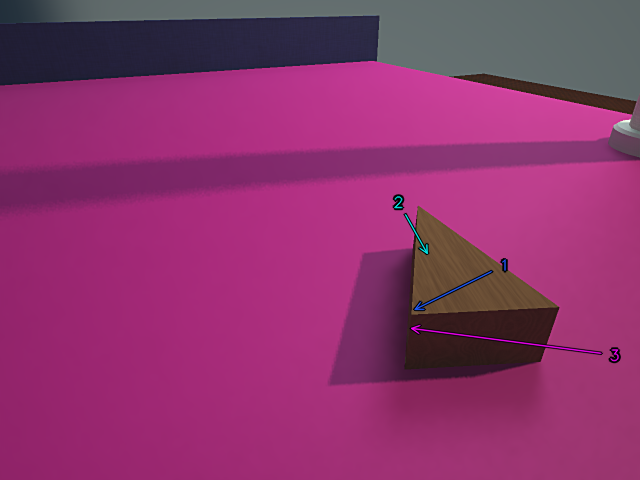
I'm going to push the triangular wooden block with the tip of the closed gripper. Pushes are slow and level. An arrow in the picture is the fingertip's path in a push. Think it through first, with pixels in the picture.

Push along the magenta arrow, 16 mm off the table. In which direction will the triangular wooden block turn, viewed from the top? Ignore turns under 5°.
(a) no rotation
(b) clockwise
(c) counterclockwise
Center of mass: [452, 291]
Path: [601, 353] to [411, 328]
Looking along the push, its line passes 31 mm left of the center of mass.
Pushing on the left turns it clockwise.
Answer: b
